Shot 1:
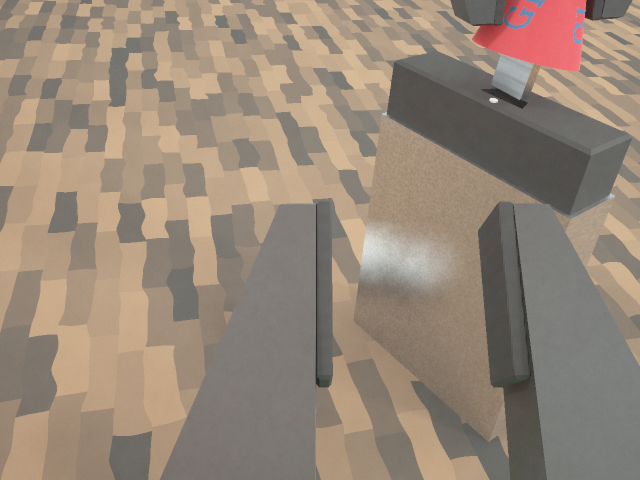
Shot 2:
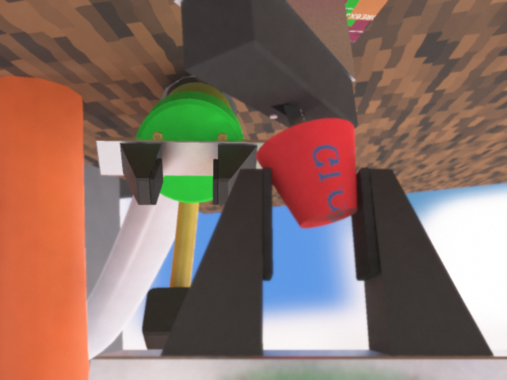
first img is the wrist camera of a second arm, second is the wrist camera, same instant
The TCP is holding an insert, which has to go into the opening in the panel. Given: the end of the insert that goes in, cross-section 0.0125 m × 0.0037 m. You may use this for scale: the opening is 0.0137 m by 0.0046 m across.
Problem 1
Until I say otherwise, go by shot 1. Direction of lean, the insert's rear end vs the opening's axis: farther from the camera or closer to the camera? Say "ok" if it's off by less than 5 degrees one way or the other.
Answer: Farther
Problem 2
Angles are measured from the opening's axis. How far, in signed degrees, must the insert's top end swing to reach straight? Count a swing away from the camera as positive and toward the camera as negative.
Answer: -10°
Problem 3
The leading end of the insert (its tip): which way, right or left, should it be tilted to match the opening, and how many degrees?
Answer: Right, 5°
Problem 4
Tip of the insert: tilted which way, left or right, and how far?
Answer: 5° to the left
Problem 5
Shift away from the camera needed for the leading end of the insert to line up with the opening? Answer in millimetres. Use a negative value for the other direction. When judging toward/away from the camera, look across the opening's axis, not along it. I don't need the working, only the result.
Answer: -1.2
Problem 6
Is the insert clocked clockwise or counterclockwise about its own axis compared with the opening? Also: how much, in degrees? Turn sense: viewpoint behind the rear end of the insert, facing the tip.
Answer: 17 degrees clockwise
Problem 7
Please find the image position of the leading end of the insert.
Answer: (510,93)
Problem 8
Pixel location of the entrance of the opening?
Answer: (506,97)
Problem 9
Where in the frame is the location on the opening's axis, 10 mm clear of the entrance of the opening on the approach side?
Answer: (516,58)
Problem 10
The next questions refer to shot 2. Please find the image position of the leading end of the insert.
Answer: (294,112)
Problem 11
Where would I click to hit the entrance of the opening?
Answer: (289,111)
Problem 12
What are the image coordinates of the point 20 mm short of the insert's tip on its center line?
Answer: (316,180)
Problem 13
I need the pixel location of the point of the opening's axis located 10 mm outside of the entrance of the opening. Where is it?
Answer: (293,146)
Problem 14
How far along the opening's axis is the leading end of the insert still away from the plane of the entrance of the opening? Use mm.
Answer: 0.8 mm
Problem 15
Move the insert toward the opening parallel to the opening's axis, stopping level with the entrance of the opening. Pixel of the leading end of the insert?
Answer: (294,109)
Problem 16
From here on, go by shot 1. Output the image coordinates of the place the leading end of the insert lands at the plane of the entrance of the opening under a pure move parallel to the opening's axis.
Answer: (509,96)
